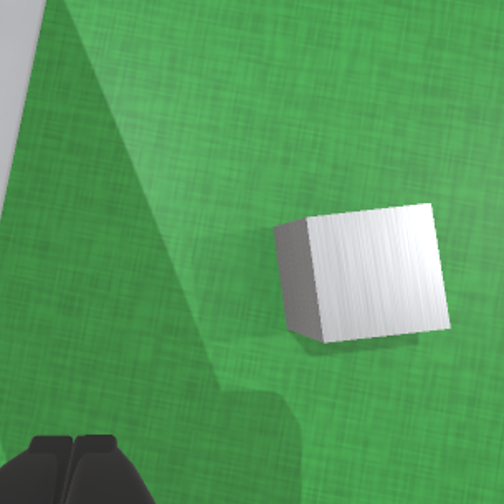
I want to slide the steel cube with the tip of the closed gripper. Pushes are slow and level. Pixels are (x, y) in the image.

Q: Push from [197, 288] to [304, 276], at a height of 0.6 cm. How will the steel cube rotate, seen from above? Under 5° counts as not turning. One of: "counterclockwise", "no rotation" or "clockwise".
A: no rotation
